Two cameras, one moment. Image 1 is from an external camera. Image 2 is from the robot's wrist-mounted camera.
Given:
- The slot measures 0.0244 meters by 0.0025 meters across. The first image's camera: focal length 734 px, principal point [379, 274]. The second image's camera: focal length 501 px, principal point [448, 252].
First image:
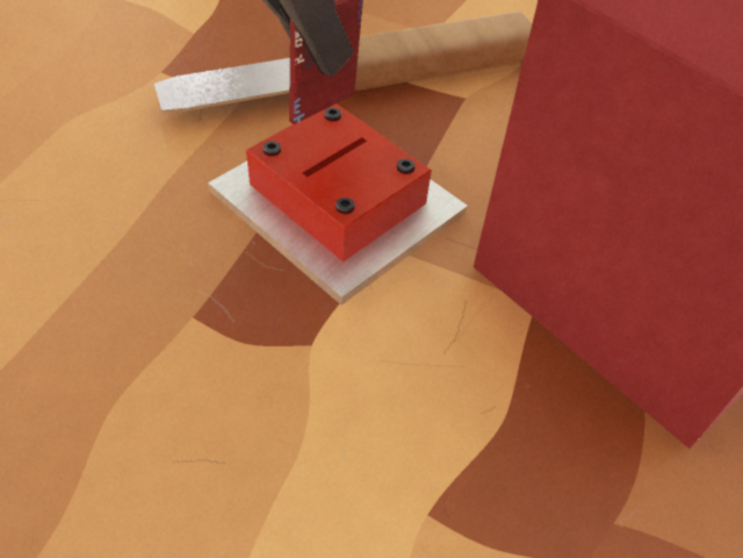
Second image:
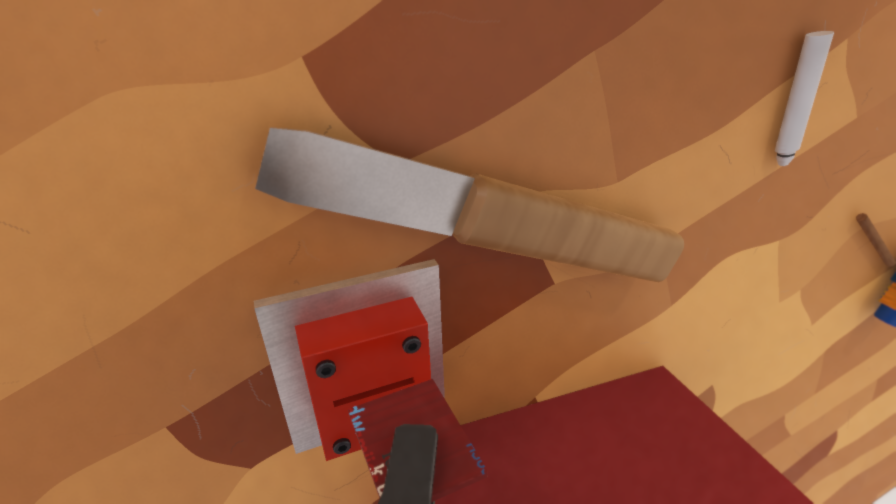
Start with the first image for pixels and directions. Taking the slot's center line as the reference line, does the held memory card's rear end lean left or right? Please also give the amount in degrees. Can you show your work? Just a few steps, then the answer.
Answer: Leading end at [322, 108]
10 mm back along its center line: [324, 78]
If it were straight, that would be at [322, 79]
The difference has a component of 1.6 px right
At about 3.56 px/mm, that's 1.6 / 3.56 = 0.4 mm
Its rear end leans asin(0.4 / 10) = 2° that way, so its leading end points left
Answer: 2 deg right

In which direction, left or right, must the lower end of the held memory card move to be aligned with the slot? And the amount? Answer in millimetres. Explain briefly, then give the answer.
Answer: Leading end at [322, 108], slot at [335, 156]
Gap along the axis ≈ 11.4 mm
Pushed straight in, it lands at [322, 138]
Its miss has a component of 12.9 px left
Scale that way ≈ 3.33 px/mm
Offset = 12.9 / 3.33 = 3.9 mm
Answer: 3.9 mm right

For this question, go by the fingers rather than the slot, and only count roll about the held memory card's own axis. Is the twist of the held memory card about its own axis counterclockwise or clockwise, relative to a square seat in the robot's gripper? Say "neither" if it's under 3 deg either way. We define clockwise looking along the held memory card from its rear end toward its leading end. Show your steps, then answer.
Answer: Across its leading end, its midline runs from [291, 123] to [352, 93]
Square in the fingers, that would run from [291, 123] to [352, 93]
So it's rolled about 0°
Answer: neither

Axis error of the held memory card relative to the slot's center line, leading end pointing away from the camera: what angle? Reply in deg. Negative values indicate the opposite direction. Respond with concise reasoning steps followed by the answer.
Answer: If it were straight, the held memory card would be seen about 52° from end-on
It's seen about 54° from end-on
Its rear end leans 54 - 52 = 2° away from the camera, so its leading end points towards the camera
Answer: -2

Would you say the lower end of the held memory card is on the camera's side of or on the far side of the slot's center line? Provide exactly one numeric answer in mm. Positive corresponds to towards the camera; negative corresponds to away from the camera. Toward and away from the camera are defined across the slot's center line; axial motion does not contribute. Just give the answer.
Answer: -8.1

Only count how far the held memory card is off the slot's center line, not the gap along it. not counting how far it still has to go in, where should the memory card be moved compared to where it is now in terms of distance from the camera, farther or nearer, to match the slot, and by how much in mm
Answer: nearer, 8.1 mm
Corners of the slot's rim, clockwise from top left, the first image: [301, 172], [361, 137], [367, 141], [307, 177]
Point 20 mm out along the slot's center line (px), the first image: [336, 101]
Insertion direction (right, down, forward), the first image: [-0.06, 0.64, 0.77]
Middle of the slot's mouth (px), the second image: [374, 391]
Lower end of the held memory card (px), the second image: [391, 395]
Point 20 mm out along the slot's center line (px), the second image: [394, 444]
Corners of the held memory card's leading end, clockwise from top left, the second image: [347, 408], [432, 378], [432, 383], [348, 414]
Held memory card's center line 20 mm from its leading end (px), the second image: [419, 453]
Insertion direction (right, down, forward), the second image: [-0.37, -0.47, 0.80]
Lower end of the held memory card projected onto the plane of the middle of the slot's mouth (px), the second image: [380, 367]
